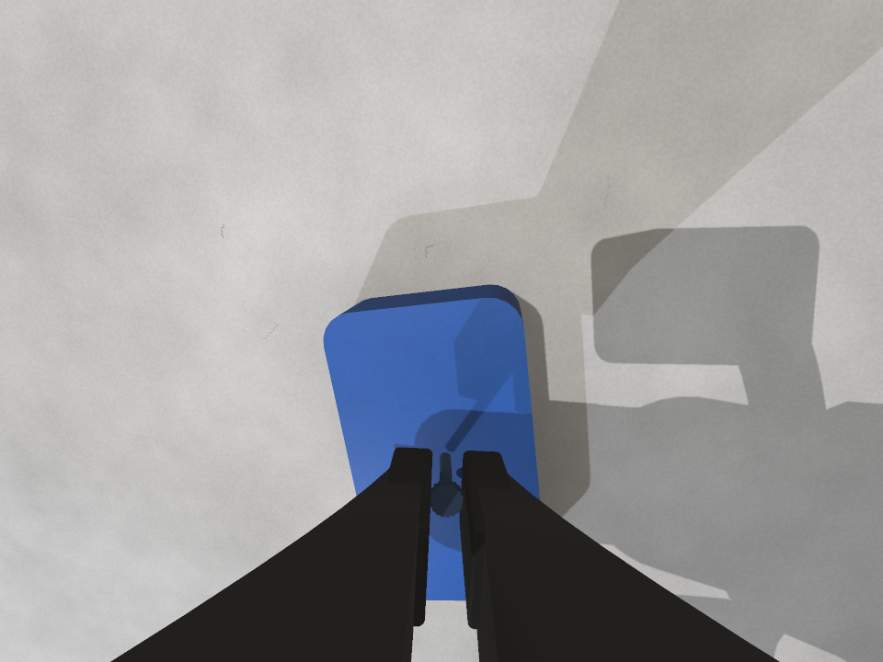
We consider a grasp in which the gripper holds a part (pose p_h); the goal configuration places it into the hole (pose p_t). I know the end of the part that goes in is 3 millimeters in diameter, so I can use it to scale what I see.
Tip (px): [445, 457]
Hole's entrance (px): [462, 473]
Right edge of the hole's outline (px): [468, 474]
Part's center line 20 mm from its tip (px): [446, 496]
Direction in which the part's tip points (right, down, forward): [0.00, -0.12, 0.99]
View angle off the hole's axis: 35 degrees
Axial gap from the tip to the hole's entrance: 2 mm
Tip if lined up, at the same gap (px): [461, 476]
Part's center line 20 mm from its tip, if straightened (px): [432, 509]
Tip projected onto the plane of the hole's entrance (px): [445, 454]
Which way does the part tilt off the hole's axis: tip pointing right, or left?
Left
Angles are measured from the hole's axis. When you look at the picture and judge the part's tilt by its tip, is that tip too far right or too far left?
The tip is too far left.
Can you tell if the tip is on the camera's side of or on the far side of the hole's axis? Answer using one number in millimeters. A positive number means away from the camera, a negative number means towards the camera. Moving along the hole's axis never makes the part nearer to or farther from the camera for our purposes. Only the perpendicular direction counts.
-5
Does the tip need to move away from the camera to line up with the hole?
Yes
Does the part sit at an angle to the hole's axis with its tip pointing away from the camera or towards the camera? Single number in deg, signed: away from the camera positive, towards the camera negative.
+10
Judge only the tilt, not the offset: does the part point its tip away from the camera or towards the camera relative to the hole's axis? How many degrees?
Away, 10 degrees
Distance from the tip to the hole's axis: 7 mm
